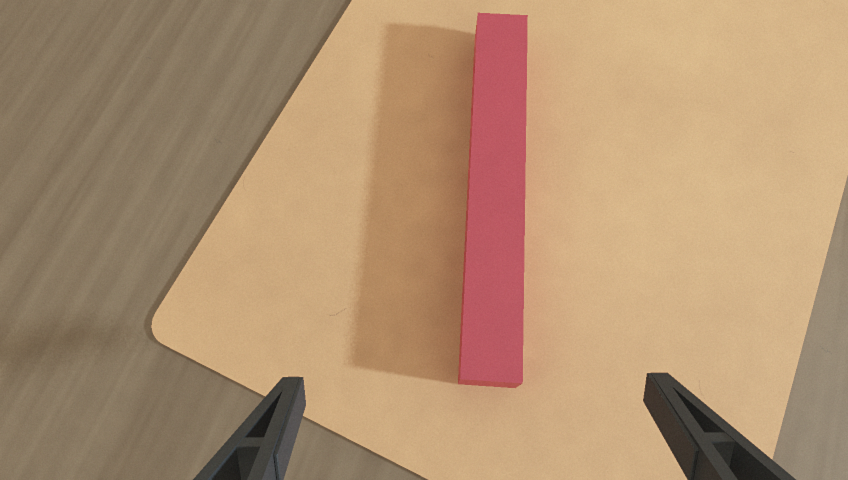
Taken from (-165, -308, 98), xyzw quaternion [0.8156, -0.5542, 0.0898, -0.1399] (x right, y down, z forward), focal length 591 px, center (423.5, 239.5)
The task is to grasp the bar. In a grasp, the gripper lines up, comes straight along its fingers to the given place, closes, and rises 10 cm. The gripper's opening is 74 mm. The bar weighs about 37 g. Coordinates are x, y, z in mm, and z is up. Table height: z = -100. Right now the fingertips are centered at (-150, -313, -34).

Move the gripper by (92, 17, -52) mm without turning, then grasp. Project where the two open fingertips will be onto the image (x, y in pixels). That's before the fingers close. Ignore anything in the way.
(403, 134) and (614, 131)

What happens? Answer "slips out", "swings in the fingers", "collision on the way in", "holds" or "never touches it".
holds
